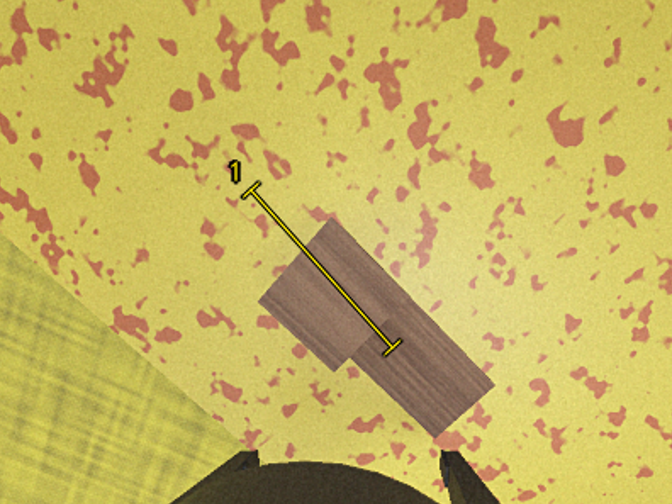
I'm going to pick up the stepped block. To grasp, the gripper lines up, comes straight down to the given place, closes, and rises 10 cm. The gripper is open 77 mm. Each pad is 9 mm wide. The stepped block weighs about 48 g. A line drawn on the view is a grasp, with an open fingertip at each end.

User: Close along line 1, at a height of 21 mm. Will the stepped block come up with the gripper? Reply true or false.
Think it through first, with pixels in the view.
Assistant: Open fingertips: [250, 190] and [392, 347]
Way in: clear.
The fingers overlap it by 24 mm from their tips.
Width at the pads: 34 mm
Once gripped, the pads press on it head-on.
Weight: about 48 g
Center of mass: [366, 318], 14 mm horizontally from the middle of where it's gripped
The pads can hold that.
Answer: true
